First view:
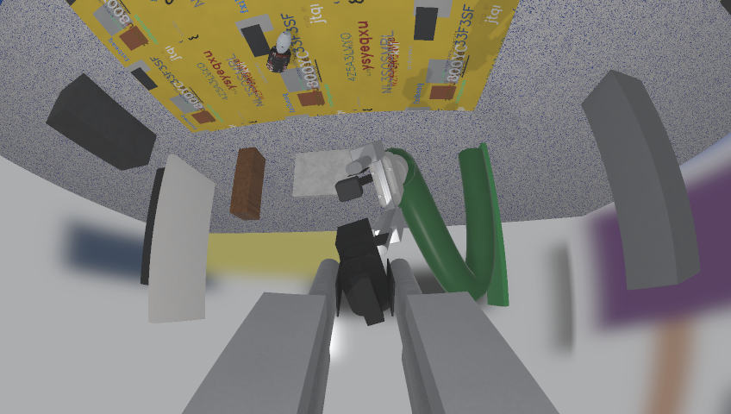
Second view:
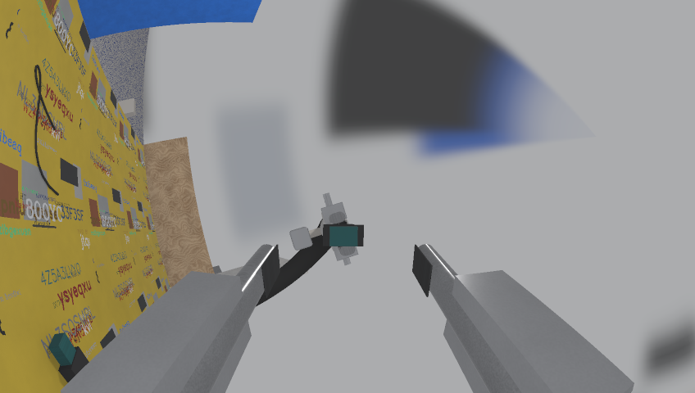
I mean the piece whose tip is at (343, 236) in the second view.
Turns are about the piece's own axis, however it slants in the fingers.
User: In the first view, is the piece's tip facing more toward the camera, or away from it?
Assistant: away
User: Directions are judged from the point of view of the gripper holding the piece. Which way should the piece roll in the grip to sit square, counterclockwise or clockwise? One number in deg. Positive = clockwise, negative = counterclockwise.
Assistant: 18
